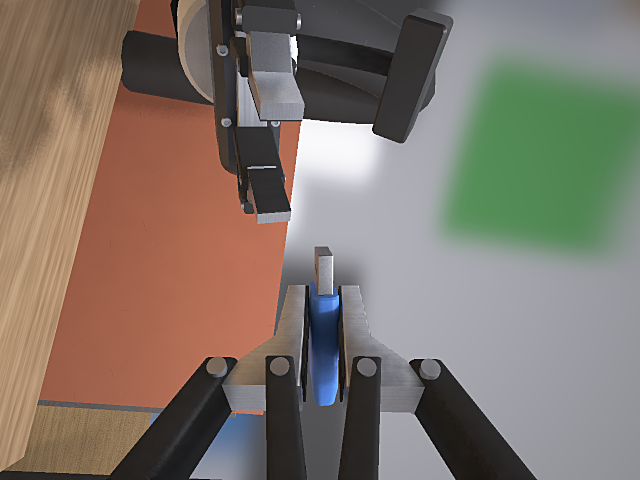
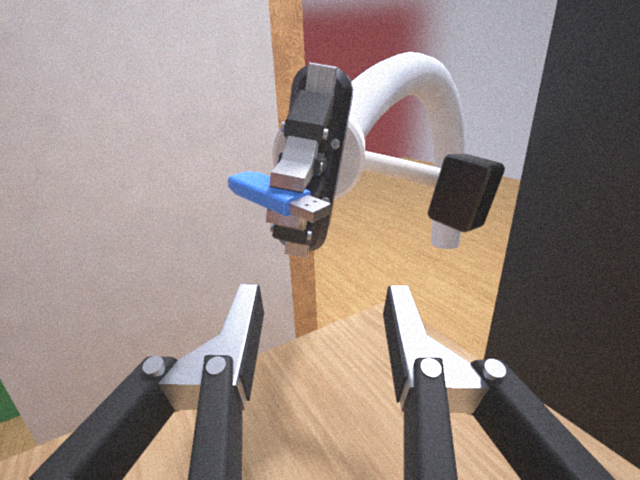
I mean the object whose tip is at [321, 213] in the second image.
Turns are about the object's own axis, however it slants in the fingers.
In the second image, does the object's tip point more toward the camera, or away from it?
Toward

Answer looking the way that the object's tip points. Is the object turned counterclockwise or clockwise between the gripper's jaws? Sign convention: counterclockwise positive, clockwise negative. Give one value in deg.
-6.6
